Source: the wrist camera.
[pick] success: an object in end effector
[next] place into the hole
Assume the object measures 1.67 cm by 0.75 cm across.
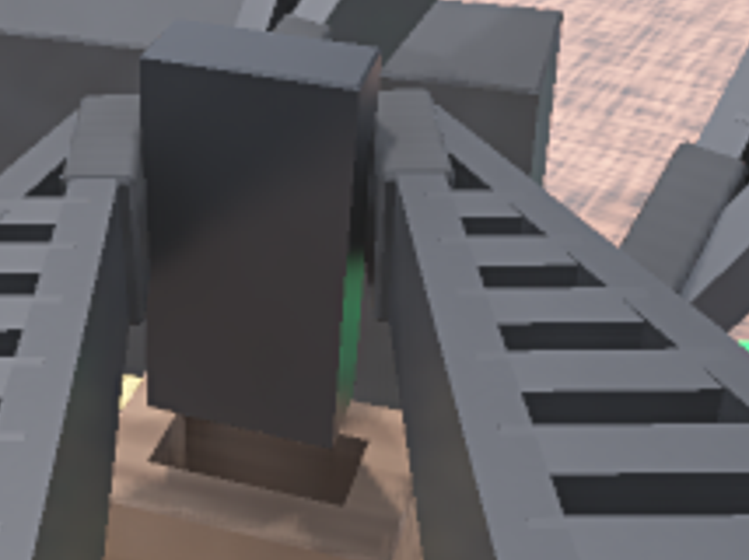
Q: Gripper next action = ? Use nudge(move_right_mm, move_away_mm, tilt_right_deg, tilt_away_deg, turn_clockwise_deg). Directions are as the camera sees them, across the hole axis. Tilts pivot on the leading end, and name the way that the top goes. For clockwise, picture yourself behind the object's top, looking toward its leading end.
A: nudge(0.7, 0.2, -2, 1, 1)

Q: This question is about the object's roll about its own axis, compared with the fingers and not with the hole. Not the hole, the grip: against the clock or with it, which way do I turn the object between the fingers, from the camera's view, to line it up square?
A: against

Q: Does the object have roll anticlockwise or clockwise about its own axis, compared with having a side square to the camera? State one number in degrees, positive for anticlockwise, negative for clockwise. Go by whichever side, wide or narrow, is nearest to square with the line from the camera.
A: -16.2

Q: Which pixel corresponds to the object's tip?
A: [250, 403]

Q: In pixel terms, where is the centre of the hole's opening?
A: [259, 450]

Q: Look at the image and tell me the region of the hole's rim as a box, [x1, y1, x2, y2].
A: [146, 400, 369, 506]

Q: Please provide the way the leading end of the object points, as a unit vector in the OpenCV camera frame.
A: [-0.01, 0.86, 0.51]

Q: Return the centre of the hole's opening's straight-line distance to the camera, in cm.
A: 11.7 cm

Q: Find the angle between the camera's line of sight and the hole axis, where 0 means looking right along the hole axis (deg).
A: 48.8

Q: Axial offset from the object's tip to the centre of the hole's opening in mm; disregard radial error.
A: 6 mm

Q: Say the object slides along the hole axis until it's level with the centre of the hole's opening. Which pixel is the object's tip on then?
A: [251, 452]

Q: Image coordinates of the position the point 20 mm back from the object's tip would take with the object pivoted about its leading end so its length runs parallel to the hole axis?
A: [246, 207]
